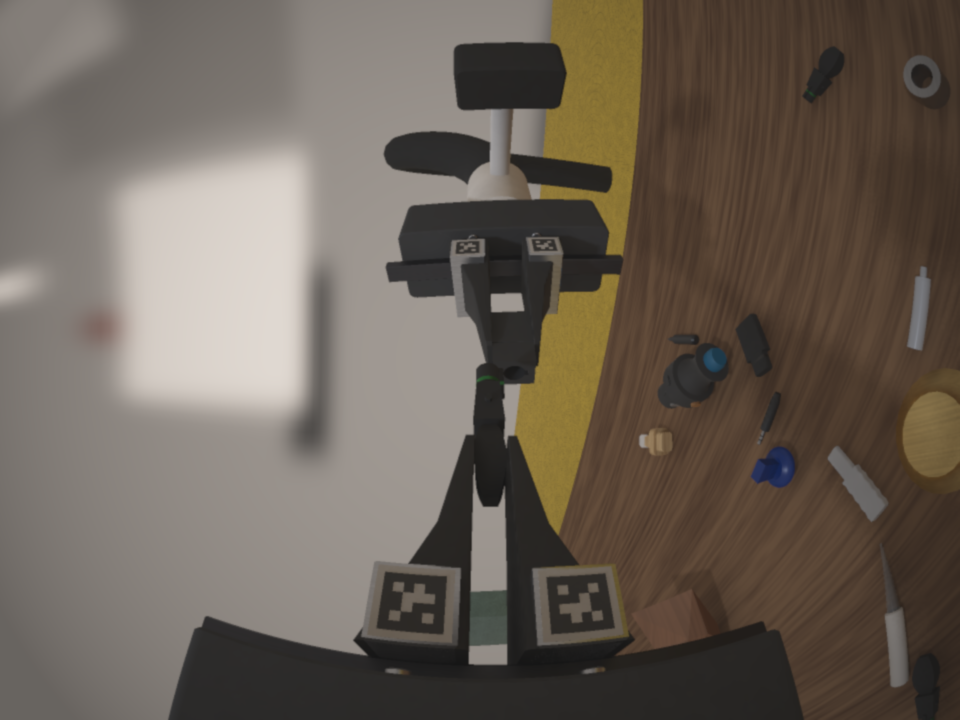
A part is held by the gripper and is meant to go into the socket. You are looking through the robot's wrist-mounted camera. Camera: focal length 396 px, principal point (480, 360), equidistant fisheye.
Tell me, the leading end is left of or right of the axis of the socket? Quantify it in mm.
10.4 mm left
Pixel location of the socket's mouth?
(514, 373)
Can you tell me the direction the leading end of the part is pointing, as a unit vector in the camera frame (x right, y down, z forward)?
[-0.01, -0.73, 0.68]
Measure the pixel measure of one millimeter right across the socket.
2.4
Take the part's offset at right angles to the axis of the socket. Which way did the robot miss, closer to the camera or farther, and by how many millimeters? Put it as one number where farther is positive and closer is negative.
-16.3 mm
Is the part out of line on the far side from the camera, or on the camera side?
On the camera side, 16.3 mm.
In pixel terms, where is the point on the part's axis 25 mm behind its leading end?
(489, 427)
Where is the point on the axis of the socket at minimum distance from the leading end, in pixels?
(516, 395)
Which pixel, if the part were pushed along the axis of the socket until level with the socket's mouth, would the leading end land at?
(487, 347)
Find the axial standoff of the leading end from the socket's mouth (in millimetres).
11.9
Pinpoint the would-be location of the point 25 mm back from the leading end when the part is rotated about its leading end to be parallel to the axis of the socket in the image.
(488, 428)
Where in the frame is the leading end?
(487, 370)
